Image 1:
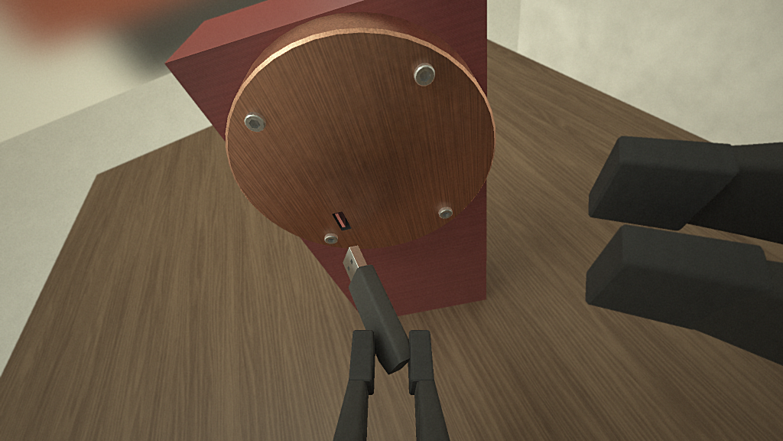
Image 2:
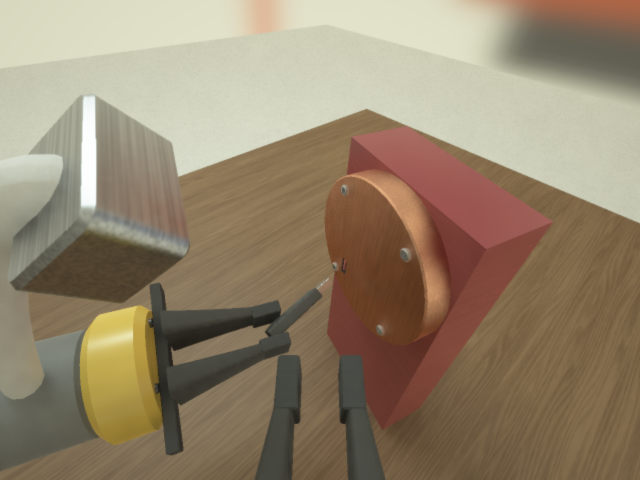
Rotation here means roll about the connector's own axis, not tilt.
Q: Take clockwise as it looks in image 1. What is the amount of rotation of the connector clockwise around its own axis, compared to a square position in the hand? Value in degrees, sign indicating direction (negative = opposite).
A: 22

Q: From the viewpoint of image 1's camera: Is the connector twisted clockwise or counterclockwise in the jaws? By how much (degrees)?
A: Clockwise, 22°
